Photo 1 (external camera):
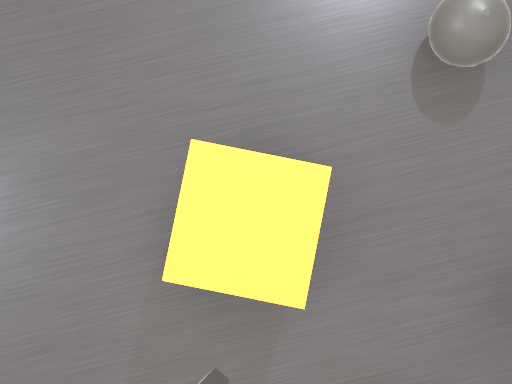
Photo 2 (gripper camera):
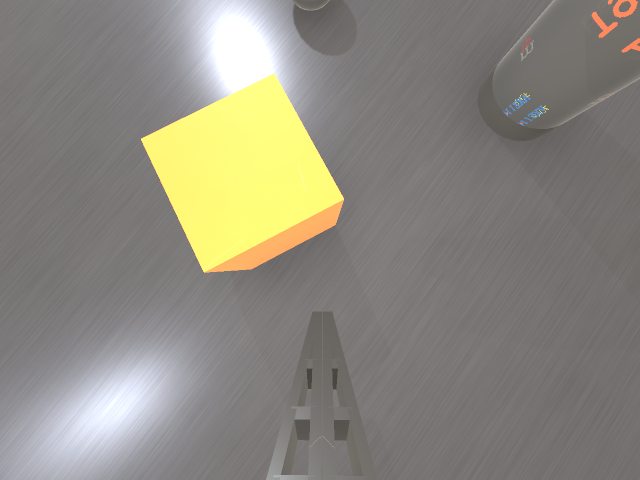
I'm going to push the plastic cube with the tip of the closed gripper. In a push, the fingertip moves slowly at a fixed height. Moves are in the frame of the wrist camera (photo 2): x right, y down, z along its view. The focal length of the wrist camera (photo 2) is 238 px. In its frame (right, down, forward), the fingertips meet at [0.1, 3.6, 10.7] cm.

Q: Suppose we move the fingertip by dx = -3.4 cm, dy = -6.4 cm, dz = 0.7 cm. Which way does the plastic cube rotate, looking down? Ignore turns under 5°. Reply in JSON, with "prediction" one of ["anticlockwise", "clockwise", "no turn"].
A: {"prediction": "no turn"}

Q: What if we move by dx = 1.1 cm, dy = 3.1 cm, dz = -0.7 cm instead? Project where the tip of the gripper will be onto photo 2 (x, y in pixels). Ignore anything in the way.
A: [348, 399]
